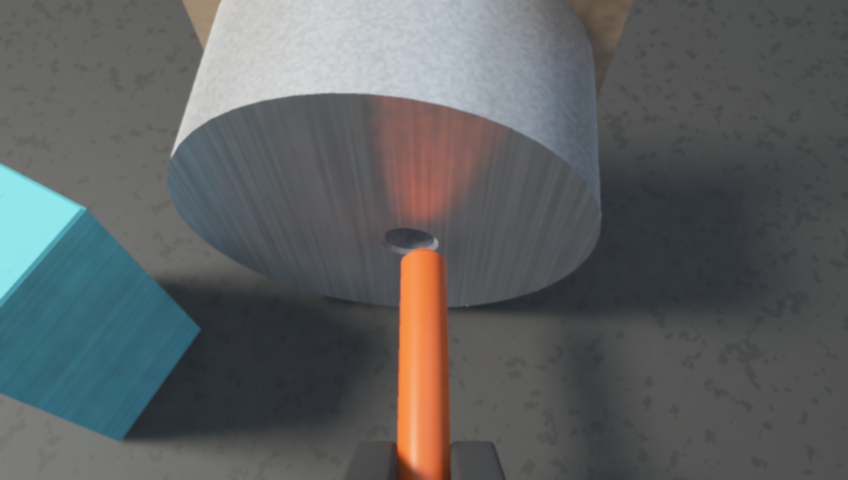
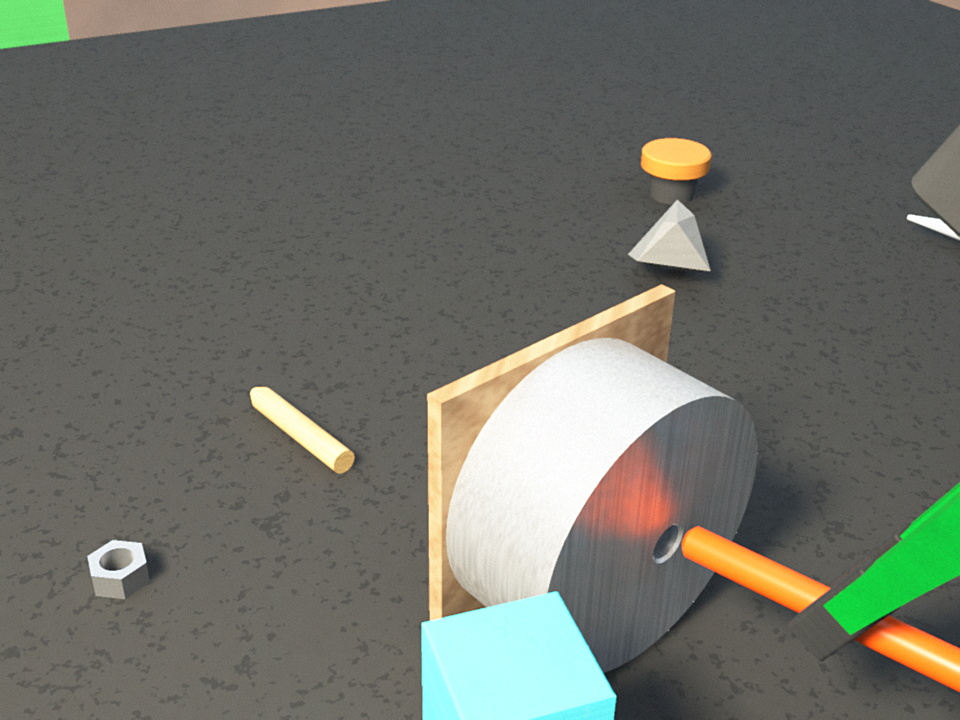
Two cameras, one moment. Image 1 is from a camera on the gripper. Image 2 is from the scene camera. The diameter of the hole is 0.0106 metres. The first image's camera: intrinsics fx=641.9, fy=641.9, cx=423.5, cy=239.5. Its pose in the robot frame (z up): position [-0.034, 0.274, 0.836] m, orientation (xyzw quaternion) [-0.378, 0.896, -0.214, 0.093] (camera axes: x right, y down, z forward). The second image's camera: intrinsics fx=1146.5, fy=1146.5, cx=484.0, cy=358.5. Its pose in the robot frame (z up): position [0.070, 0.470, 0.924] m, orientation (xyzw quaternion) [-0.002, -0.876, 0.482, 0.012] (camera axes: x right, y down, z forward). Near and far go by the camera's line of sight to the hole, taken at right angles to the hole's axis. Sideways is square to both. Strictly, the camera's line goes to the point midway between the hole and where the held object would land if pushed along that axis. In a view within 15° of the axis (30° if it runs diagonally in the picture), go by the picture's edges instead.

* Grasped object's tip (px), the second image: [688, 540]
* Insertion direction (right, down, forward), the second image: [-0.67, -0.41, 0.62]
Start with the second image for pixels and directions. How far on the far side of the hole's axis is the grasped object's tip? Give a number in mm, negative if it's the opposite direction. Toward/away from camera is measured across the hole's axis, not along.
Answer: 1.1
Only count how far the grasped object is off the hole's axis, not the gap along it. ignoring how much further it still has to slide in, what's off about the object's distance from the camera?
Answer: it's too far
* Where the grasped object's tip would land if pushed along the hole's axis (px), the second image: [677, 532]
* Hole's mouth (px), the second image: [668, 543]
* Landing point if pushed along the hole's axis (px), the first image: [425, 239]
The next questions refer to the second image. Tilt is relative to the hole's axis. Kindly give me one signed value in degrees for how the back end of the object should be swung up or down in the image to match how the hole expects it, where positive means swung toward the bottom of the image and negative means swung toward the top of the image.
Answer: +7°
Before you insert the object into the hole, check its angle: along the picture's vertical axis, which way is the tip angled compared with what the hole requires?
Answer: Down
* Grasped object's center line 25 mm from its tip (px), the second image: [769, 579]
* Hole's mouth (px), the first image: [408, 242]
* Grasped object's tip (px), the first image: [424, 256]
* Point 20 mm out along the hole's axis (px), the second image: [726, 582]
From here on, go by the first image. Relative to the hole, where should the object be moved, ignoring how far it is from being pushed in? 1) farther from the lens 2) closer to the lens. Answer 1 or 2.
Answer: 1
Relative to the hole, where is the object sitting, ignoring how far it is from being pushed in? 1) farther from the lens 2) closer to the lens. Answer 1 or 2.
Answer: 2
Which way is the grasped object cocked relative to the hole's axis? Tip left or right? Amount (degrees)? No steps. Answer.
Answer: 5° left
